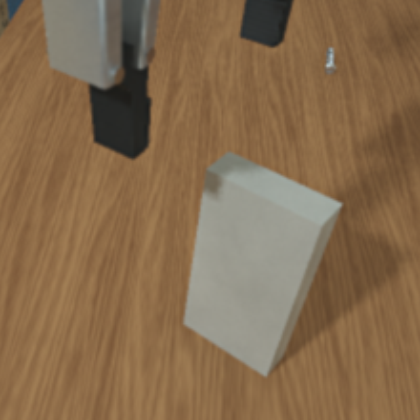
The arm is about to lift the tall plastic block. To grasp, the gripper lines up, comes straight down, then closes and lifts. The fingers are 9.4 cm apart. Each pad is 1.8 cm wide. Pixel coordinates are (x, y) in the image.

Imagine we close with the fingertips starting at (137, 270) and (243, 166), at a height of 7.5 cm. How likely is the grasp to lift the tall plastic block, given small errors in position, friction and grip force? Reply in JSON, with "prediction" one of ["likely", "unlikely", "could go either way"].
{"prediction": "likely"}
